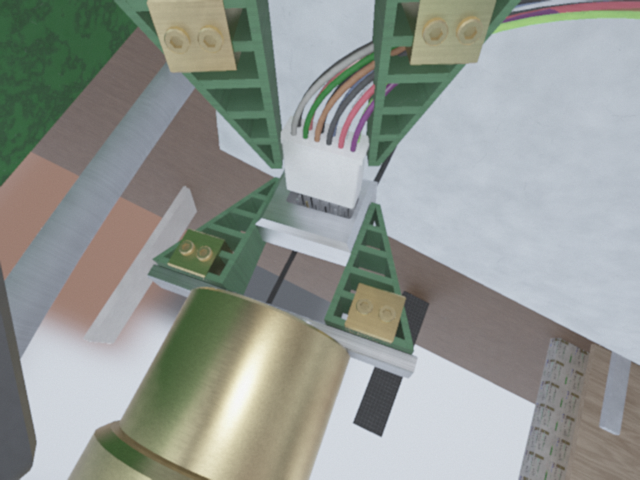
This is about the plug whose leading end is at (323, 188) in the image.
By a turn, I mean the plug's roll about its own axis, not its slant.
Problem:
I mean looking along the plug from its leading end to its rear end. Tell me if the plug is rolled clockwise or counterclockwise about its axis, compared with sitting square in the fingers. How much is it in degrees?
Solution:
Counterclockwise, 20 degrees
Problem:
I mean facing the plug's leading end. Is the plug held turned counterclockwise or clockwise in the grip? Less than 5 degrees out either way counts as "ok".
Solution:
Counterclockwise
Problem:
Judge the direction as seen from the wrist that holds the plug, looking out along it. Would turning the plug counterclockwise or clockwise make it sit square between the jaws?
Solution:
Counterclockwise
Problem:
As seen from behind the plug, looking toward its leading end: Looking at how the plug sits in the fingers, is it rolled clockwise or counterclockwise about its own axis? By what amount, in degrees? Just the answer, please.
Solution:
Clockwise, 20 degrees
